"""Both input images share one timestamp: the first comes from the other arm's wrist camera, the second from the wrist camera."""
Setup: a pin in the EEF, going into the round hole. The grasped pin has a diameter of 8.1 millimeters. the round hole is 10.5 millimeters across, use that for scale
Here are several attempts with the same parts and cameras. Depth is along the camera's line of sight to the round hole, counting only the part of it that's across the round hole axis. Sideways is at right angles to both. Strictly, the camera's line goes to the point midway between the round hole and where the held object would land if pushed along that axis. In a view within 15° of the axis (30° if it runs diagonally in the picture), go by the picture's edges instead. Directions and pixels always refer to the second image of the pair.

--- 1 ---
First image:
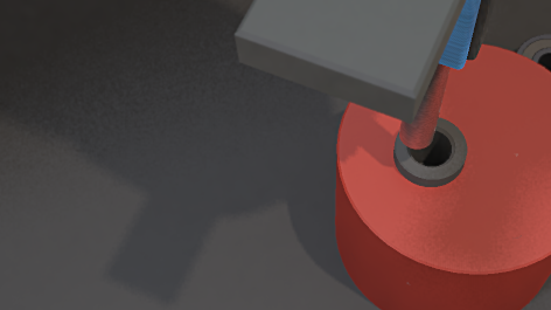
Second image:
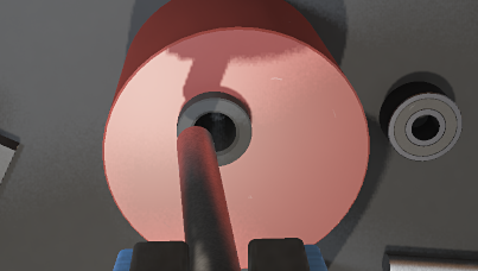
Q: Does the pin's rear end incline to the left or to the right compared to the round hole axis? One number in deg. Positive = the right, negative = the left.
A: +3

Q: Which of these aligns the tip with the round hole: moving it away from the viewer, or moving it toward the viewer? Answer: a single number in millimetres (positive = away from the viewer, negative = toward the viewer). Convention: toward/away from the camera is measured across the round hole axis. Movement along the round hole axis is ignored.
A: +3.3

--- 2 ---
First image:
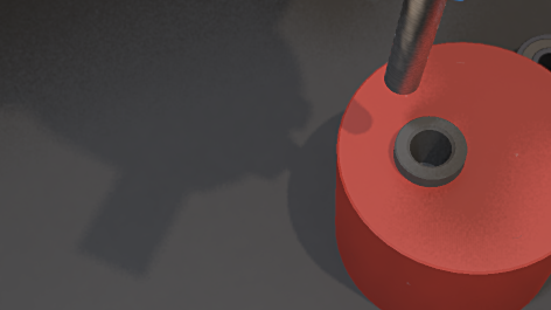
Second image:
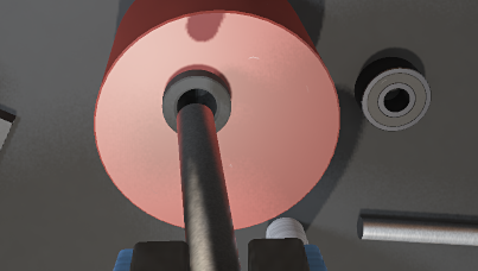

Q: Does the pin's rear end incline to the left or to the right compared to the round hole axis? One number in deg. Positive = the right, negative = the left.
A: +3

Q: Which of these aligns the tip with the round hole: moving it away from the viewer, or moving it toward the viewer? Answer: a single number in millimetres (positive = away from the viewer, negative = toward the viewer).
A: +9.6

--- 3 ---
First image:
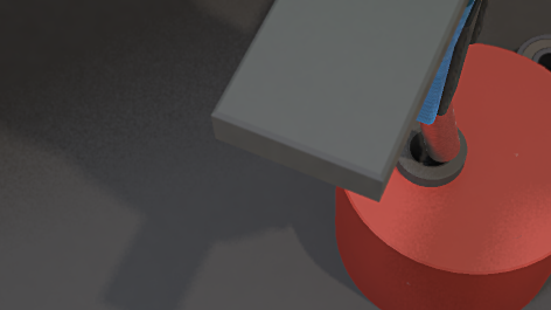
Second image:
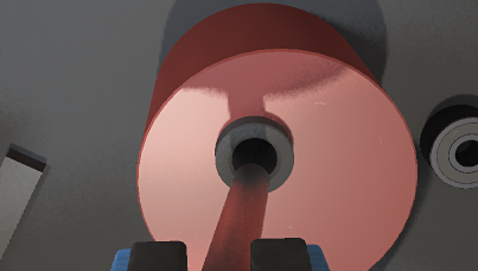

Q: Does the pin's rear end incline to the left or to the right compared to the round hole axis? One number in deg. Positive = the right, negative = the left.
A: -7

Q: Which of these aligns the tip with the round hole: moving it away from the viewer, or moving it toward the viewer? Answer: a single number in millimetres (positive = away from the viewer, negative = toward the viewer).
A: -2.9

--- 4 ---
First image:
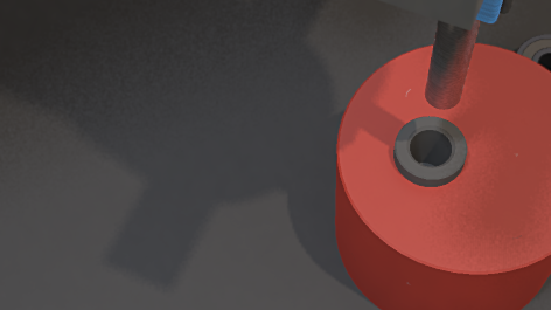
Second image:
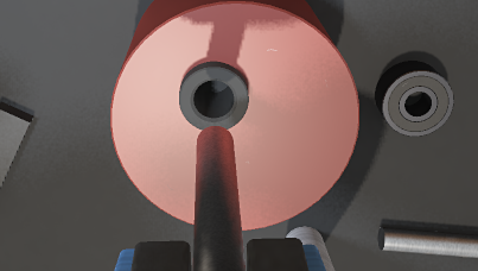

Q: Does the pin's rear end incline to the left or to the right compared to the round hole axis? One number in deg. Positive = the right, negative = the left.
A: 0

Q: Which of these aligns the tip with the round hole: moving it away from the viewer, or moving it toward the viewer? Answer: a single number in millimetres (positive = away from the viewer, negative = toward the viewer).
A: 0.0

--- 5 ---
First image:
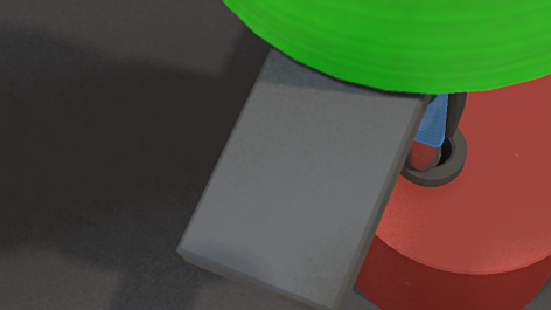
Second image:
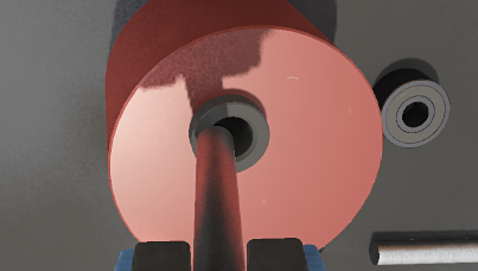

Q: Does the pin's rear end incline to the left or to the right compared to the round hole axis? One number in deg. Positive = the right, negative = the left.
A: -8

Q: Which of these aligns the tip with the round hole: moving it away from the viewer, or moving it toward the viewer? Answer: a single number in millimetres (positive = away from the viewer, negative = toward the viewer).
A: +1.9
